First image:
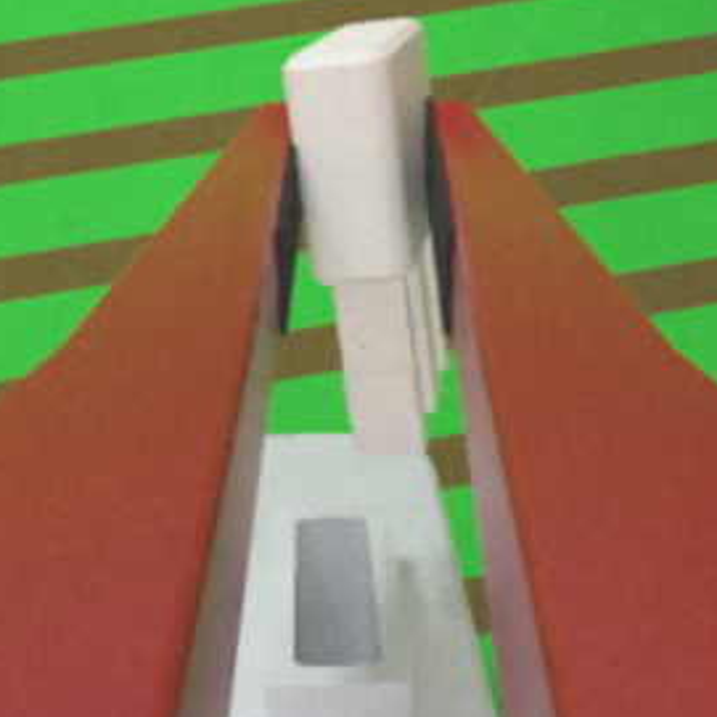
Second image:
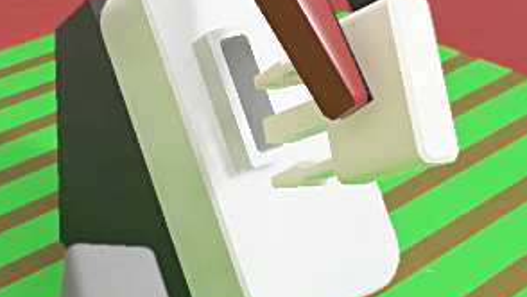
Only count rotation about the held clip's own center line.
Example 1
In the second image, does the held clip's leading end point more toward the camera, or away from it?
Away
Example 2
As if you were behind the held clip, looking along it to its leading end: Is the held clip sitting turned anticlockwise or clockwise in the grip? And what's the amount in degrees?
9° clockwise
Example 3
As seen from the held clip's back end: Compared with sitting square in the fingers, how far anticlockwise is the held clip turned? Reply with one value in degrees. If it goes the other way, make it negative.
-9
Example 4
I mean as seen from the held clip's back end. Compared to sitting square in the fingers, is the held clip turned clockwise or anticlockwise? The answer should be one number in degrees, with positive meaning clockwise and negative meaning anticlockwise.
9
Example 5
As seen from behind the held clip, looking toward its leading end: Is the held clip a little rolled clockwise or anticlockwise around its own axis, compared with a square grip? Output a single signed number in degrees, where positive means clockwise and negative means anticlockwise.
9
